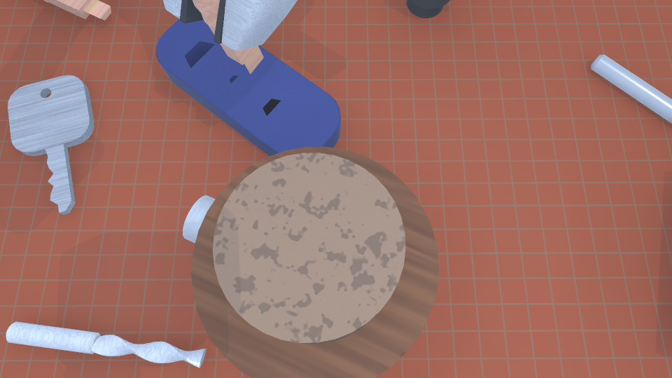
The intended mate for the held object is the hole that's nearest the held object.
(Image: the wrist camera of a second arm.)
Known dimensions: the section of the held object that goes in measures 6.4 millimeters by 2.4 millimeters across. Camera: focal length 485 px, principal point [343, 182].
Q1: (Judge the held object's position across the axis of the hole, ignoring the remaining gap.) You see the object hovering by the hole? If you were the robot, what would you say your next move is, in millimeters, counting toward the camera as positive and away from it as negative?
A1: -0.8 mm
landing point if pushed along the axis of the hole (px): [268, 108]
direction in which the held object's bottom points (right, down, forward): [0.12, 0.30, 0.95]
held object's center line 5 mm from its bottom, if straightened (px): [251, 54]
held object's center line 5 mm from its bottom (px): [248, 54]
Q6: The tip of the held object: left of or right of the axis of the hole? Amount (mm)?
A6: 1.1 mm left
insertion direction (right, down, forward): [0.00, 0.32, 0.95]
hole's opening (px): [270, 105]
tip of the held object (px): [254, 64]
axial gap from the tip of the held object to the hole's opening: 27.5 mm
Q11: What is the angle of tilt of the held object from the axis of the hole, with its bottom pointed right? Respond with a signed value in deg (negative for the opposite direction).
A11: +7
